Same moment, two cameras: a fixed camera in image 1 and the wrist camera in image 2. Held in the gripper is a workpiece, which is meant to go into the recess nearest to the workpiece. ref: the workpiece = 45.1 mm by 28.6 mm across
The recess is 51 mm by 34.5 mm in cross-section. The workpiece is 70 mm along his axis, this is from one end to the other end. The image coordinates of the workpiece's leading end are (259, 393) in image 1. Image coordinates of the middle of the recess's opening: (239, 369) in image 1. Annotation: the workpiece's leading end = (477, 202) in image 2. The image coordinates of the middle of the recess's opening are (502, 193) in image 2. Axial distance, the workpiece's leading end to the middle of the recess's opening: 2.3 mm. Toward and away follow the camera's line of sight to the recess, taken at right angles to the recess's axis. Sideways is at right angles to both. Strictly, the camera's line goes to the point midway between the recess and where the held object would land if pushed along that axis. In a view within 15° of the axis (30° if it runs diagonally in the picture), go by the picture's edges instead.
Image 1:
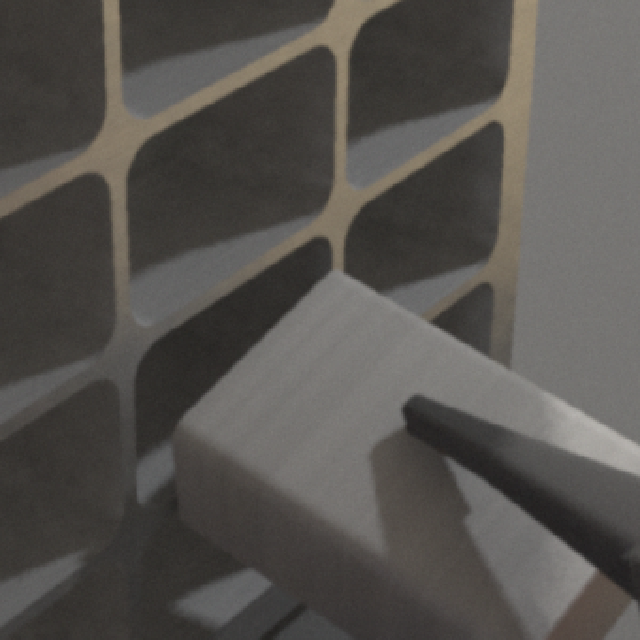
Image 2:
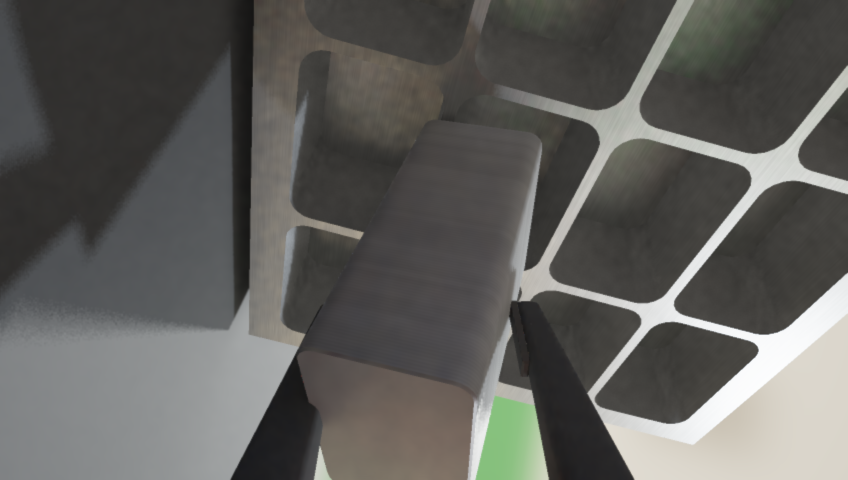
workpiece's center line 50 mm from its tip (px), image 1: (497, 543)
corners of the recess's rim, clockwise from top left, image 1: (132, 355), (333, 223), (330, 381), (138, 524)
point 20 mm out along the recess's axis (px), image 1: (329, 415)
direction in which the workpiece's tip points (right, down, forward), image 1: [-0.80, -0.42, 0.43]
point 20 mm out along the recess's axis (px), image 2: (499, 246)
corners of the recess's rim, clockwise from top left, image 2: (464, 88), (609, 128), (531, 276), (416, 246)
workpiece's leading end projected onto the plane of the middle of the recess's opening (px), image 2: (477, 196)
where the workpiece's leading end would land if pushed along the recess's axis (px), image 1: (250, 388)
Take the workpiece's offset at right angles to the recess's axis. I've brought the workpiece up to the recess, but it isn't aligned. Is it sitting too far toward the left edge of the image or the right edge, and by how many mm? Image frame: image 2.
The left edge, 6 mm
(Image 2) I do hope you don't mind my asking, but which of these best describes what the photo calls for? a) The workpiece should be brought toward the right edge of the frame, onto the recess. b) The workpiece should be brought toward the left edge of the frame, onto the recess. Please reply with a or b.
a
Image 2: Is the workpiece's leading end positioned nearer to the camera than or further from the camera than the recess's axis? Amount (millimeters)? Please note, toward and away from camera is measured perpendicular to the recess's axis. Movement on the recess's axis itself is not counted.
further, 1 mm
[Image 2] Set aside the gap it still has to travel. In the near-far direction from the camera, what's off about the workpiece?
It's too far from the camera.
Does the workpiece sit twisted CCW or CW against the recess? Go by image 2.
It sits twisted 14° CCW.
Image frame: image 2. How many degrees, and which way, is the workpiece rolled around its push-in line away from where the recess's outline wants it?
14° counterclockwise.
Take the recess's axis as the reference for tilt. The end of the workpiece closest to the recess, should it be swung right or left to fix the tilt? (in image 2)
It should be swung left.
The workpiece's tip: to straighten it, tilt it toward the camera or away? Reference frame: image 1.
Away, by 7°.
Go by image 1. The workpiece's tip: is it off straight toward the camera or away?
Toward, by 7°.
